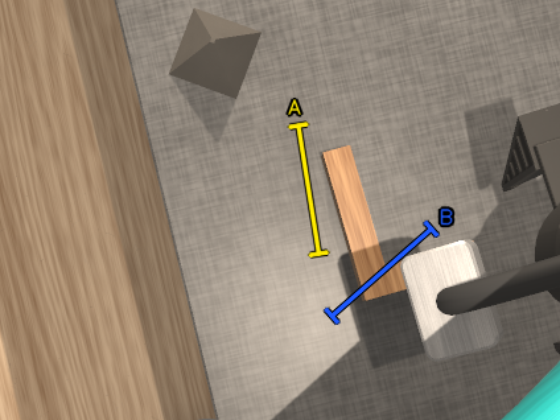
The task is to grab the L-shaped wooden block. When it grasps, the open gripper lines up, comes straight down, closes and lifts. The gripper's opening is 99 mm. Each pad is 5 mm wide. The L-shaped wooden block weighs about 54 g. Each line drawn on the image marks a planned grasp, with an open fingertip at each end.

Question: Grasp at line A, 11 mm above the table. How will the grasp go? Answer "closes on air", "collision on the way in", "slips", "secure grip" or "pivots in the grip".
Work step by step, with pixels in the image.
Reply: Open fingertips: (298, 125) and (318, 253)
Way in: clear.
Between the pads: nothing. They close 11 mm to the side of it.
Answer: closes on air
